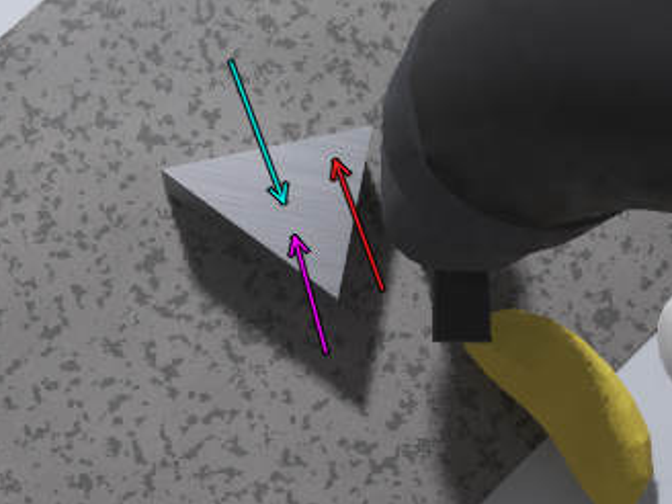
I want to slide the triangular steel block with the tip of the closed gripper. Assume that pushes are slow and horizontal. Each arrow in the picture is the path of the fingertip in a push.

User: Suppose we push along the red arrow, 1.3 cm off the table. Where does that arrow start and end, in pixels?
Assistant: From [382, 289] to [335, 160]

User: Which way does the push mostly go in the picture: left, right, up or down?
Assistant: up

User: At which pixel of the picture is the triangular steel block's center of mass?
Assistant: [287, 206]

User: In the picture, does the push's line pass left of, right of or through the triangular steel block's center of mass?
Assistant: Right of it

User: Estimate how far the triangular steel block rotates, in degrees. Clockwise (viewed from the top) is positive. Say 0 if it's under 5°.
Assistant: -19
